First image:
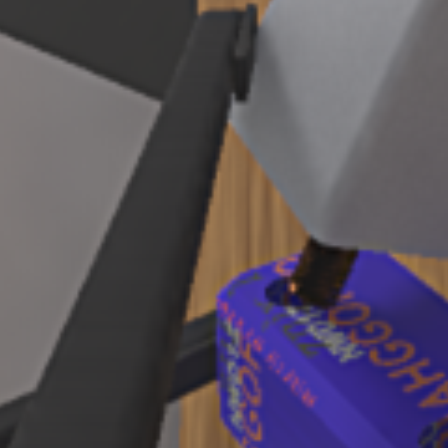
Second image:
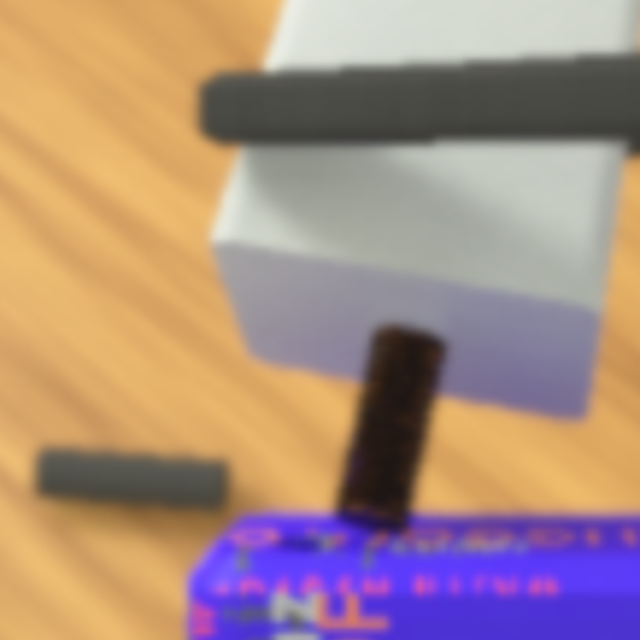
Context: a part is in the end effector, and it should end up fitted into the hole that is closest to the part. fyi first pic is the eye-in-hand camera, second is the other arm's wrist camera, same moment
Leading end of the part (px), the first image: (311, 293)
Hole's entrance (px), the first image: (295, 291)
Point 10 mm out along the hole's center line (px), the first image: (292, 207)
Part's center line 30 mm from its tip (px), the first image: (422, 52)
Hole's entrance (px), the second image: (321, 542)
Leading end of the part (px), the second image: (370, 523)
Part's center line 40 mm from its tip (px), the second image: (480, 23)
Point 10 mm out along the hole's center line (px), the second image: (321, 400)
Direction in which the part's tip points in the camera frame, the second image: [-0.19, 0.92, -0.34]
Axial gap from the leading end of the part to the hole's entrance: 1.3 mm
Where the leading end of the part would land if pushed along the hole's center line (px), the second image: (370, 542)
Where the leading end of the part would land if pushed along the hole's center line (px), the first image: (312, 304)
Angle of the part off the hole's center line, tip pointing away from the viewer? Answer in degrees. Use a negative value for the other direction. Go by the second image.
-21.8
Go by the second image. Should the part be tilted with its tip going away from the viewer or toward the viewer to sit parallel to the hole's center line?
Away
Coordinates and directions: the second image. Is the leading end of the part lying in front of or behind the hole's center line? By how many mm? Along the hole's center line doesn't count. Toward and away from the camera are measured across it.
0.0 mm
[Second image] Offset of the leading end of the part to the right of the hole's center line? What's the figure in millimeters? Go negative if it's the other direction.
3.4
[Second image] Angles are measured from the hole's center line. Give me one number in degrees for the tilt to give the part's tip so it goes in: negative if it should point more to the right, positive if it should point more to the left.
-12.6°
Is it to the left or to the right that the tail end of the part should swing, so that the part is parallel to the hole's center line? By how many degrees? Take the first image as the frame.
Left, 25.0°
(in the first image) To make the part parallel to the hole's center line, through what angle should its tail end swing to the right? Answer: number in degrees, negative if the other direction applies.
-25.0
